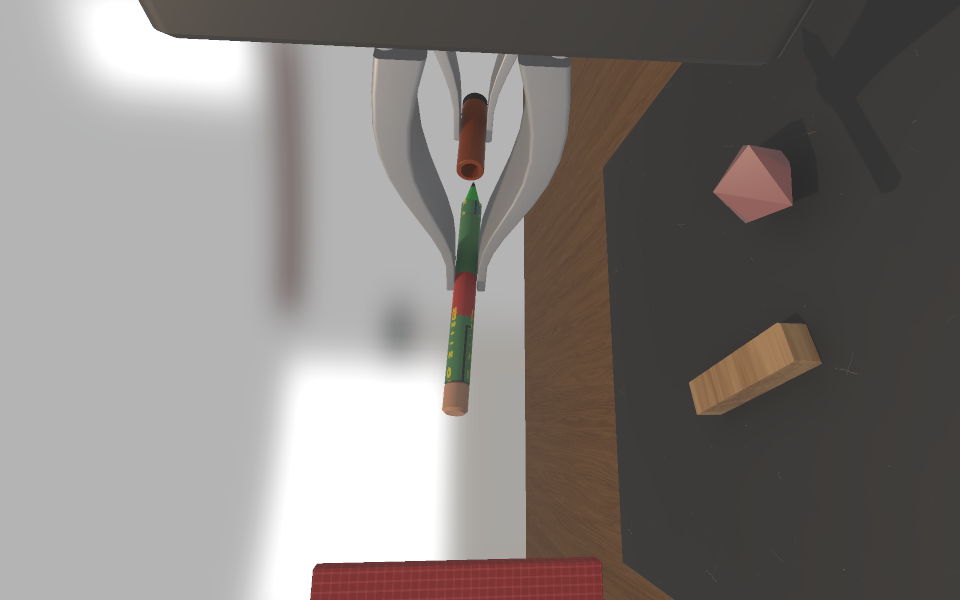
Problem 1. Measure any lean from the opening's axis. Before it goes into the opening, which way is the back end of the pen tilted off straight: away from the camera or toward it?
The back end is tilted 1.9° away from the camera.
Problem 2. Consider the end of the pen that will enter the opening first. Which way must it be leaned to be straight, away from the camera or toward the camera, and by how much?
Away from the camera, 1.9°
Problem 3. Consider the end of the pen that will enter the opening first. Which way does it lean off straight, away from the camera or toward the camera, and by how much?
Toward the camera, 1.9°
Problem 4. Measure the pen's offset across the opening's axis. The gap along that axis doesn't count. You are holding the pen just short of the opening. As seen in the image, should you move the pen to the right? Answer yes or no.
No
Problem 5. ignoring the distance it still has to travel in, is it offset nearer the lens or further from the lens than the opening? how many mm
nearer the lens, 11 mm
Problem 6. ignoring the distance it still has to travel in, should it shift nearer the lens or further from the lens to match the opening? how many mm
further from the lens, 11 mm
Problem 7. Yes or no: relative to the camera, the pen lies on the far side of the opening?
No
